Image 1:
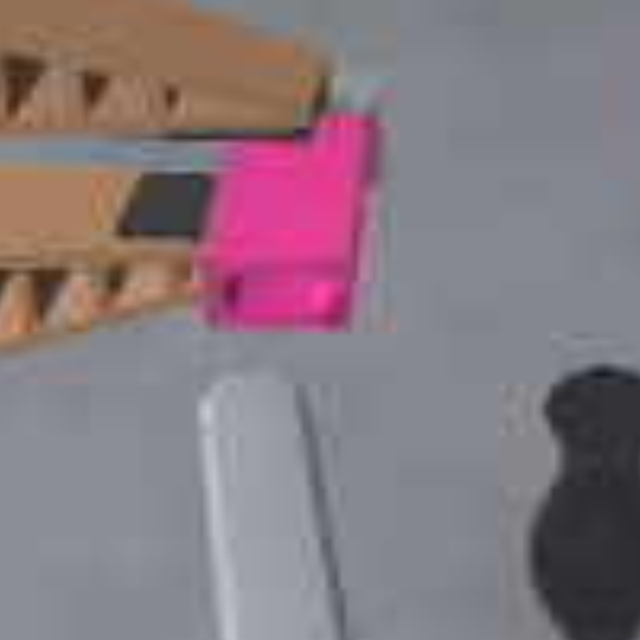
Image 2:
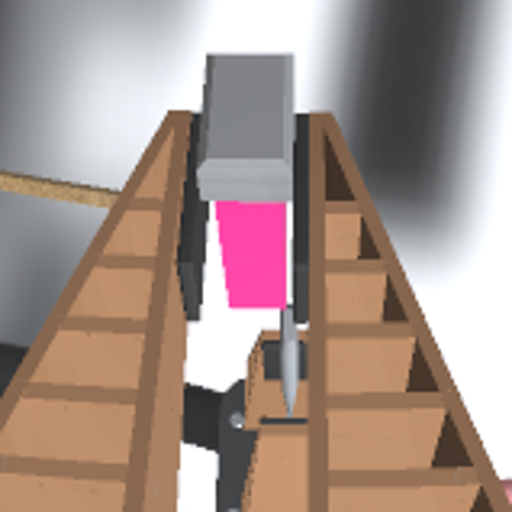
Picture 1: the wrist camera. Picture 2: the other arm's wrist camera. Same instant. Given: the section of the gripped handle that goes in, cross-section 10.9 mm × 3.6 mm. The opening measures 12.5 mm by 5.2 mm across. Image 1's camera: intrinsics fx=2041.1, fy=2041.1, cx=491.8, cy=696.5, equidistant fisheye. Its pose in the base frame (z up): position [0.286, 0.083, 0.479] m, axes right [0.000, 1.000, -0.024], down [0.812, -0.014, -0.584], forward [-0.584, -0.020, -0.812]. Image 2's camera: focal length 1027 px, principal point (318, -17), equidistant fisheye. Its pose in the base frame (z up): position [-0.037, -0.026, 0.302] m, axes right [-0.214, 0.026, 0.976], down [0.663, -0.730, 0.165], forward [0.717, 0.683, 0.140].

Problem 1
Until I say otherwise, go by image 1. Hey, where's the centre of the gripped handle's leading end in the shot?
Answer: (249, 381)

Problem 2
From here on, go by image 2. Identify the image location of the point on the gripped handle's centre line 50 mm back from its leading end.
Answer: (289, 375)

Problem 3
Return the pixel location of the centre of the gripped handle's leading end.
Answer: (288, 324)

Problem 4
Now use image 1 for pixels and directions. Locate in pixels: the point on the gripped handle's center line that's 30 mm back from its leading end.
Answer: (275, 567)

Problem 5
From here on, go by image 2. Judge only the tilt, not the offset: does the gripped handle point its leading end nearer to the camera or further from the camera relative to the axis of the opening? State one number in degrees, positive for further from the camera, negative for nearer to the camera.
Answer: -10

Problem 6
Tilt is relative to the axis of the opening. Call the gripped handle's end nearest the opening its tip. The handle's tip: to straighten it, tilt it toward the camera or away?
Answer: Away, by 10°.

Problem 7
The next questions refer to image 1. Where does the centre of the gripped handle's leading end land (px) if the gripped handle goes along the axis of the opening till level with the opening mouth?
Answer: (272, 256)

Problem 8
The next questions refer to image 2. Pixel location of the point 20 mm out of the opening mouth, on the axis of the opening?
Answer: (262, 313)

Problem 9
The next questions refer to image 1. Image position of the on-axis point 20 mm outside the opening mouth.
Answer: (257, 393)

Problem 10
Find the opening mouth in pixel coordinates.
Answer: (274, 293)

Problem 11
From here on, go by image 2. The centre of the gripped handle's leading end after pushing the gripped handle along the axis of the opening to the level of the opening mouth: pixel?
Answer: (287, 265)

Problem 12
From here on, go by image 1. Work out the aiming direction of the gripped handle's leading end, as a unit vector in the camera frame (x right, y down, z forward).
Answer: [-0.17, -0.68, 0.72]

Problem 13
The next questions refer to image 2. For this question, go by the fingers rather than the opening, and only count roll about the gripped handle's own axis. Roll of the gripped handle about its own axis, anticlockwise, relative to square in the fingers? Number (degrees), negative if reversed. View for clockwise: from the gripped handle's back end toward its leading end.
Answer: 0

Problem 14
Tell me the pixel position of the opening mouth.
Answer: (258, 264)

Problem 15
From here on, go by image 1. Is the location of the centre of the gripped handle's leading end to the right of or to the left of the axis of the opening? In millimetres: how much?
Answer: left, 1.0 mm

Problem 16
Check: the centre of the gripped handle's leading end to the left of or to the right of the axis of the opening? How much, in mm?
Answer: left, 1.0 mm
